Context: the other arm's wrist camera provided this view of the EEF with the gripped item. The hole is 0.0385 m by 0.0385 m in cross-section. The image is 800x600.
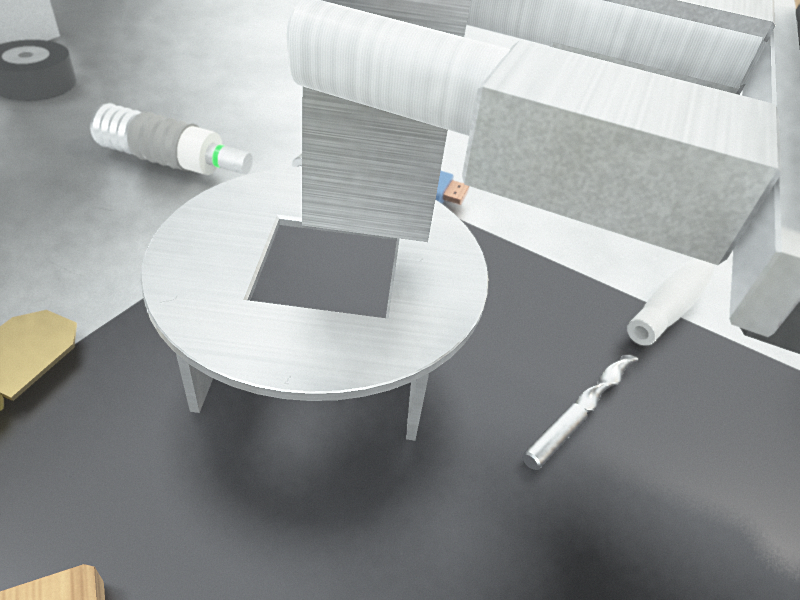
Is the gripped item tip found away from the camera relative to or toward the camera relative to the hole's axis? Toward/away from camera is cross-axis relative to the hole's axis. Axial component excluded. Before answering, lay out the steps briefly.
Tip at (371, 199), hole at (328, 262)
Gap along the axis ≈ 18.2 mm
Pushed straight in, it lands at (367, 248)
Its miss has a component of 15.8 px away from the camera
Scale that way ≈ 2.12 px/mm
Offset = 15.8 / 2.12 = 7.5 mm
Answer: away
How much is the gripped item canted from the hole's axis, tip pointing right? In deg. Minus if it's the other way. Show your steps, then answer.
Tip at (371, 199)
50 mm back along its center line: (389, 17)
If it were straight, that would be at (385, 19)
The difference has a component of 3.2 px right
At about 4.32 px/mm, that's 3.2 / 4.32 = 0.7 mm
Its top leans asin(0.7 / 50) = 1° that way, so its tip points left
Answer: -1
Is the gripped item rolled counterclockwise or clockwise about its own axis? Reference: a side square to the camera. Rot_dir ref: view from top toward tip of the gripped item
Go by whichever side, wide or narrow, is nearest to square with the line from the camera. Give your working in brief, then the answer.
Across its tip, its midline runs from (313, 191) to (430, 207)
Square to the camera, that would run from (312, 193) to (430, 205)
So it's rolled about 3° clockwise
Answer: clockwise
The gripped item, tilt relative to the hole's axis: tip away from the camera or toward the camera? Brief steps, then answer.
Tip at (371, 199)
50 mm back along its center line: (389, 17)
If it were straight, that would be at (385, 19)
The difference has a component of 2.4 px away from the camera
At about 1.55 px/mm, that's 2.4 / 1.55 = 1.5 mm
Its top leans asin(1.5 / 50) = 2° that way, so its tip points toward the camera
Answer: toward
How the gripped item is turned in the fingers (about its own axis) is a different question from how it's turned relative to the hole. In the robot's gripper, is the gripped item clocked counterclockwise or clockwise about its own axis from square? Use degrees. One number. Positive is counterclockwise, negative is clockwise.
19
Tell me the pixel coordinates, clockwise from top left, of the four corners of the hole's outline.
(279, 216), (397, 231), (385, 316), (246, 298)
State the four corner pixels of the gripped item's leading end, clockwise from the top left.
(323, 162), (432, 177), (427, 242), (301, 225)
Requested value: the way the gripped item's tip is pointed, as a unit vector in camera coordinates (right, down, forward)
[-0.11, 0.74, 0.67]
